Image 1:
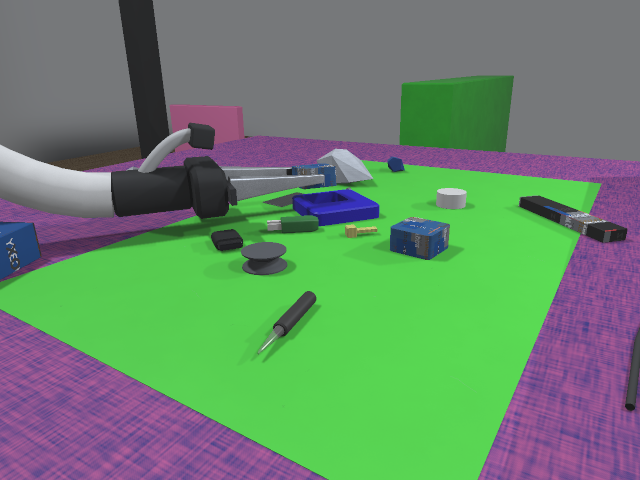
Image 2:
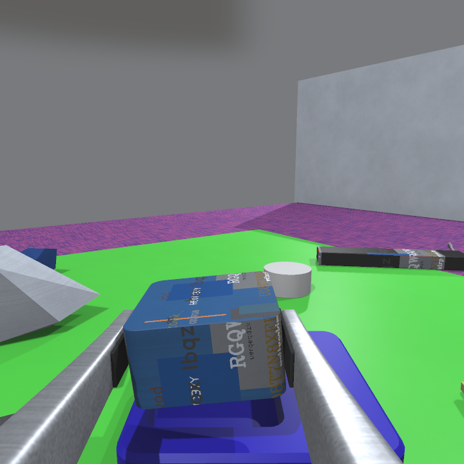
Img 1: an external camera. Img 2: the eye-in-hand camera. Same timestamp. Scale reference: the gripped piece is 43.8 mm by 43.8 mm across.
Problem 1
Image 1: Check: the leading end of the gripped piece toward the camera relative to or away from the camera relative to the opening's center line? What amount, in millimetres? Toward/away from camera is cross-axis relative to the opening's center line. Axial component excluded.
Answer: toward, 4.5 mm
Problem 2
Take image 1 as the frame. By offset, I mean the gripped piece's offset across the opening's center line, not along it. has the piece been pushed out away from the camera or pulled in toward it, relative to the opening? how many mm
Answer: pulled in toward the camera, 4.5 mm
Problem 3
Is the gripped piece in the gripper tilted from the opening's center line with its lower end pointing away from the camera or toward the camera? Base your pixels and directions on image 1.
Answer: toward
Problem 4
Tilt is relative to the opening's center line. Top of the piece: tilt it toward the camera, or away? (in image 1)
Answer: Toward
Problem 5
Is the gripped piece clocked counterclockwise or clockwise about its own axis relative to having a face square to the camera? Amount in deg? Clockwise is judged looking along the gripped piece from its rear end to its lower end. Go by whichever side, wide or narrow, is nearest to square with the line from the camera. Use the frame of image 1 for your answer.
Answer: counterclockwise, 20.0°
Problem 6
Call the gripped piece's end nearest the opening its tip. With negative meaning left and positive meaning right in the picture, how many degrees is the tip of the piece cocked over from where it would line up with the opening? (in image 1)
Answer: 2.0°
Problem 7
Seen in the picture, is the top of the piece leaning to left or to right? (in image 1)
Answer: left
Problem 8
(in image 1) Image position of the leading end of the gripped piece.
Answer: (314, 185)
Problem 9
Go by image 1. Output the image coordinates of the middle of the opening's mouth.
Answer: (325, 197)
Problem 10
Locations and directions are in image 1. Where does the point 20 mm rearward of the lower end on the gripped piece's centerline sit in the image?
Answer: (313, 169)
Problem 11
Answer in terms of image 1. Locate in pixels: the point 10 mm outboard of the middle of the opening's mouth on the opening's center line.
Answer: (324, 189)
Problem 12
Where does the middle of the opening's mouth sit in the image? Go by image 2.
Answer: (216, 385)
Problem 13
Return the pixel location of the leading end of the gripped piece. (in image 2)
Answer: (213, 363)
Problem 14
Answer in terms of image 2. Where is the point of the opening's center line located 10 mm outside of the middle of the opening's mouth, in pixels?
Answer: (216, 361)
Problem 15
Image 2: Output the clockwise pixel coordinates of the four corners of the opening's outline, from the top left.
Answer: (166, 355), (271, 354), (286, 426), (142, 427)
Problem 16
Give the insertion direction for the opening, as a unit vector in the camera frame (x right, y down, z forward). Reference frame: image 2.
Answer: [0.00, 0.98, 0.19]
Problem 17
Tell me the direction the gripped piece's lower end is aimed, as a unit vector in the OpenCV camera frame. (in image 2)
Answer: [0.10, 0.98, 0.19]
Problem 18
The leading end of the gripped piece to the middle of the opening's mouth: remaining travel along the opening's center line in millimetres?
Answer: 16.8 mm
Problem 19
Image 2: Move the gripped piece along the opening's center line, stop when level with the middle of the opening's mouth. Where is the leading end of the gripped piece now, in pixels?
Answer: (214, 408)
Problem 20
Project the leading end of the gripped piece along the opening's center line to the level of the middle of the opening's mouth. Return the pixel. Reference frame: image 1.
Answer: (314, 198)
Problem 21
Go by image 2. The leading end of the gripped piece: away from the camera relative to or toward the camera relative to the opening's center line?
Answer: toward
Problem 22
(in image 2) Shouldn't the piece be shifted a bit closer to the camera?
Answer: No
